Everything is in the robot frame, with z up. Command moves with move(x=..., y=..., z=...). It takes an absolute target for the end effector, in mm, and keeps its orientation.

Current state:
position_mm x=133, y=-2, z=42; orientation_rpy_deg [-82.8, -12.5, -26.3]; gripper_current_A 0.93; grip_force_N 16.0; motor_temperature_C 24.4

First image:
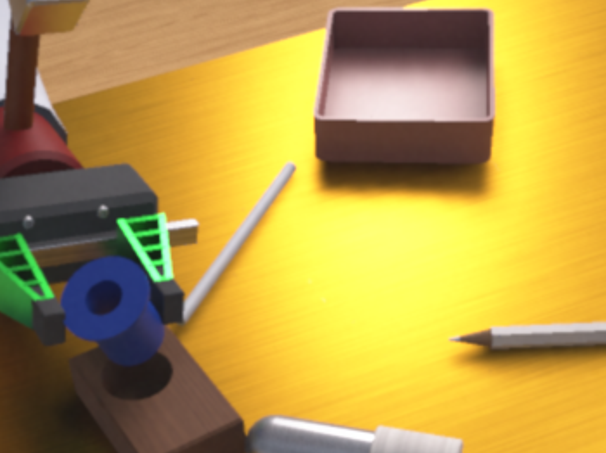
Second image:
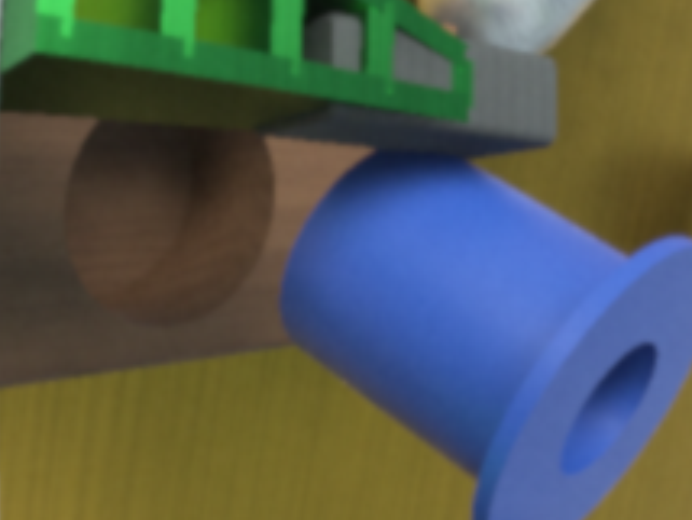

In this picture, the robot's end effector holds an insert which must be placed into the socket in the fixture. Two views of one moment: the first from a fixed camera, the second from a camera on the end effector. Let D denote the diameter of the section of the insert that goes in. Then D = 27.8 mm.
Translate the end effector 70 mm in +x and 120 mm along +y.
move(x=203, y=118, z=42)
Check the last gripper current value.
0.93 A
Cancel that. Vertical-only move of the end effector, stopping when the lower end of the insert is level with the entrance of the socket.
move(x=133, y=-2, z=12)
